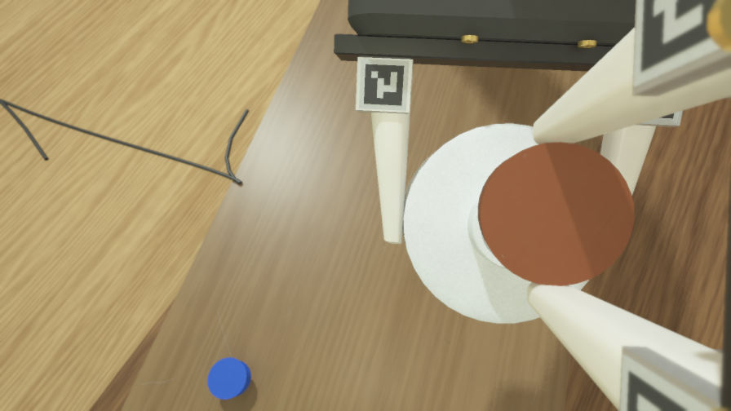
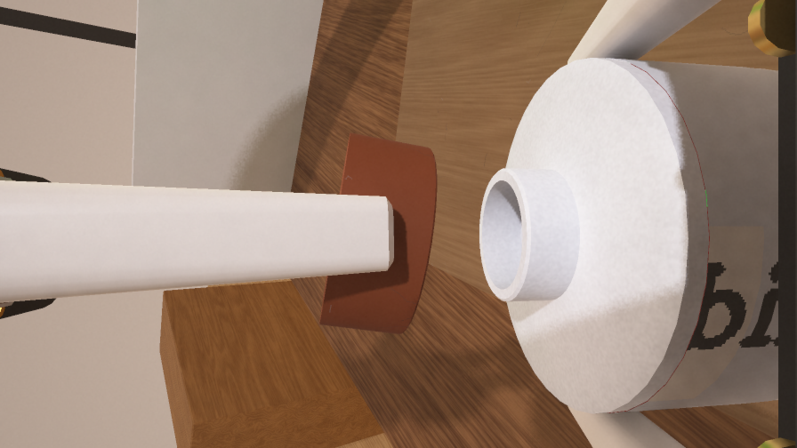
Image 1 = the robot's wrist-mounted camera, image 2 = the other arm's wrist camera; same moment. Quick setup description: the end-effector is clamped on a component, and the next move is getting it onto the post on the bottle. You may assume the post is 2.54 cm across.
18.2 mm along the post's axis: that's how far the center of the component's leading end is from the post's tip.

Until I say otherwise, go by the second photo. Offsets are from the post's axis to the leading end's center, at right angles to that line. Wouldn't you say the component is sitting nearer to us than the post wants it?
Yes
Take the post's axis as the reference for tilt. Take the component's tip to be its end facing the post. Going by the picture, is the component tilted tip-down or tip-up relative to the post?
tip-down
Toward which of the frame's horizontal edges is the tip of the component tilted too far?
Toward the bottom edge
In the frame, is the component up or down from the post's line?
It's down from the line in the frame.
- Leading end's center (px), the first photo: (542, 211)
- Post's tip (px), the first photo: (516, 228)
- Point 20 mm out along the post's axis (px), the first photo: (540, 235)
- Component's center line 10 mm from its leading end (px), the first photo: (551, 213)
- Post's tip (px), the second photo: (499, 234)
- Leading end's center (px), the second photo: (412, 240)
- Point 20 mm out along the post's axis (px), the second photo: (396, 235)
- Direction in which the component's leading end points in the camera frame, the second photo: [0.98, 0.16, 0.16]
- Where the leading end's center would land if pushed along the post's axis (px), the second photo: (512, 239)
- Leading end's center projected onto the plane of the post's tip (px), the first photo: (520, 208)
